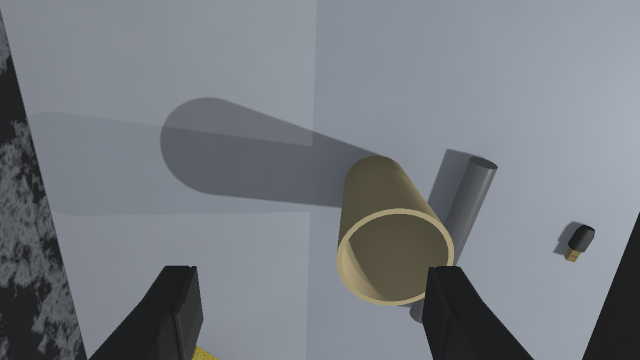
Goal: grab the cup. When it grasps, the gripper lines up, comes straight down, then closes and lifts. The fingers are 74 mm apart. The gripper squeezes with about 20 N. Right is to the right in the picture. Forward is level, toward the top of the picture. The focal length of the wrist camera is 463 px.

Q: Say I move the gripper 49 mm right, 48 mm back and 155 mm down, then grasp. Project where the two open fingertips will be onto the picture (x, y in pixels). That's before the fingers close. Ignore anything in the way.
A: (331, 198) and (441, 198)

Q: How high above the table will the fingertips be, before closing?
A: 67 mm

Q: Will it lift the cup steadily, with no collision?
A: Yes.

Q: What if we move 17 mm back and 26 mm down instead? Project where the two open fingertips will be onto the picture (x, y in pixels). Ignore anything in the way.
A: (220, 285) and (406, 285)

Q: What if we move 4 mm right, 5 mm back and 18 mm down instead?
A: (223, 272) and (423, 273)

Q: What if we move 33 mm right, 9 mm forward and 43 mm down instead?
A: (302, 204) and (484, 204)
